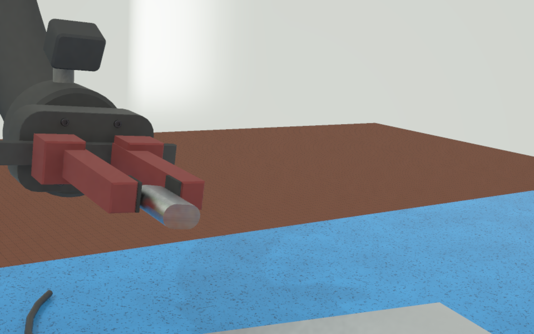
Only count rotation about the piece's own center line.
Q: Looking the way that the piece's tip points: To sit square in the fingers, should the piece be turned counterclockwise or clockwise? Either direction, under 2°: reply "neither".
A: Clockwise
